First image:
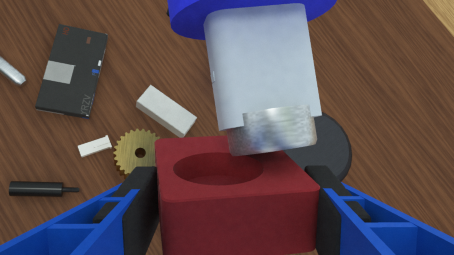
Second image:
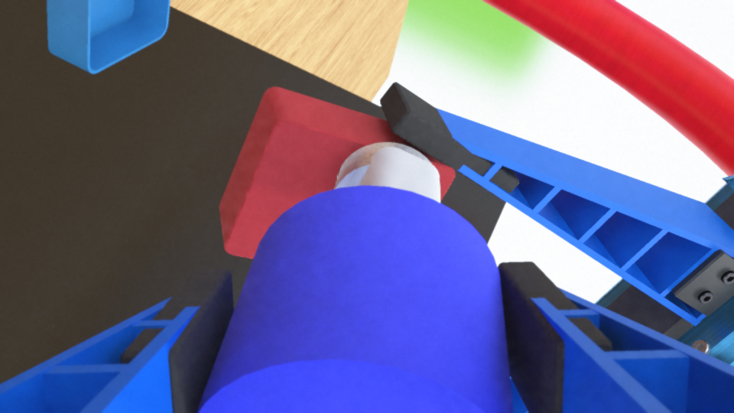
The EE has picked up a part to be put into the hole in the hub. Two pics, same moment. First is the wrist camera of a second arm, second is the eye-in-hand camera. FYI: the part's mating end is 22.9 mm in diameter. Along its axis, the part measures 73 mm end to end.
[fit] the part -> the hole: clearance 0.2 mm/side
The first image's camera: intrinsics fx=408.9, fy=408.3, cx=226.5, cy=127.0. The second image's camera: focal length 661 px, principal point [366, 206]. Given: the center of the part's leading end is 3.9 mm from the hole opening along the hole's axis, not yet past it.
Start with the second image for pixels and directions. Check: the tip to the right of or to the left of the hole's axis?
right

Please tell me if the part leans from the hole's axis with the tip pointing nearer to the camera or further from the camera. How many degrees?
further, 10°

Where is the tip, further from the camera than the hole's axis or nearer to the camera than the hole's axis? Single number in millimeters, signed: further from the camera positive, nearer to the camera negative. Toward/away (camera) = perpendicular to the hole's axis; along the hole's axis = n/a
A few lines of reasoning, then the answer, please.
The second image: tip at [388, 185], hole at [356, 226]
The first image: tip at [273, 149], hole at [218, 167]
Let g be the gap along the axis, d the offset away from the second image's camera, and s the offset to the right in the second image
s ≈ 10.4 mm
In the second image it looks -5.7 mm out along the axis: 0.65 g + 0.76 d - 0.04 s = -5.7
In the first image it looks 4.5 mm out along the axis: 0.93 g - 0.3 d - 0.21 s = 4.5
Solving: g = 3.9 mm, d = -10.3 mm
=> -10.3

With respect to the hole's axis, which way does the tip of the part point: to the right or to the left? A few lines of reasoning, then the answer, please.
Tip at [388, 185]
50 mm back along its center line: [367, 350]
If it were straight, that would be at [472, 356]
The difference has a component of 93.6 px to the left
At about 6.24 px/mm, that's 93.6 / 6.24 = 15.0 mm
Its tail end leans asin(15.0 / 50) = 17° that way, so its tip points to the right
=> right

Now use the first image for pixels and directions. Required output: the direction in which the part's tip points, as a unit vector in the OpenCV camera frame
[0.15, 0.99, -0.04]

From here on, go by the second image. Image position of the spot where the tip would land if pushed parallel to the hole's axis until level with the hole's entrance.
[383, 176]

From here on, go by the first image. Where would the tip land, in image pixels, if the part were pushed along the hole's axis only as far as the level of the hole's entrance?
[272, 163]
